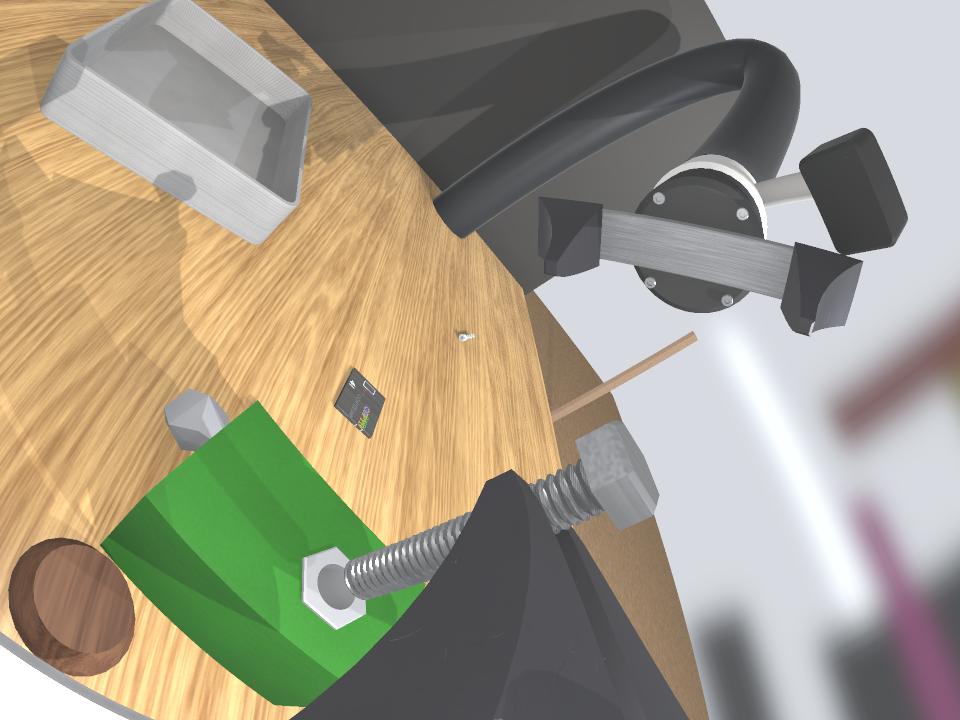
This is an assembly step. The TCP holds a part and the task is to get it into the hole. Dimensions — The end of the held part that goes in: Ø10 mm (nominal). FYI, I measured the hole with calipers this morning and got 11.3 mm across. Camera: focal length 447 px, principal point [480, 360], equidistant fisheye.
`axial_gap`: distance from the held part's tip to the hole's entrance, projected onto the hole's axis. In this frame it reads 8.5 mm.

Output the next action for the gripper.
It's lined up and straight, so slide it straight in.
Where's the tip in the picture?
[359, 579]
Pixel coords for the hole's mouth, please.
[337, 586]
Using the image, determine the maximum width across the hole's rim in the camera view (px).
48 px
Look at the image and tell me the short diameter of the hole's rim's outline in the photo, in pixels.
36 px
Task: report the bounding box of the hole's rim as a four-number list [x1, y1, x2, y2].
[317, 564, 355, 609]
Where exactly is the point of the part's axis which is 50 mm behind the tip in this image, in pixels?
[561, 500]
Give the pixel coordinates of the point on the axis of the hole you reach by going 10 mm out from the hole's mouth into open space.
[364, 578]
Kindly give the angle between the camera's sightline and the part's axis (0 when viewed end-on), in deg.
43°
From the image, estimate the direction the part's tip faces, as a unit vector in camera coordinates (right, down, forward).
[-0.79, 0.50, 0.35]
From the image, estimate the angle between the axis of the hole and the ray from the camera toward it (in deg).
40°
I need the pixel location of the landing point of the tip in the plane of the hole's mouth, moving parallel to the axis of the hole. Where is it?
[336, 586]
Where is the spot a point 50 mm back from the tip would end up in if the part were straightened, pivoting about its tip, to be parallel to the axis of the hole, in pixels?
[562, 502]
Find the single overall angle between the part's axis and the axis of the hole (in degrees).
0°
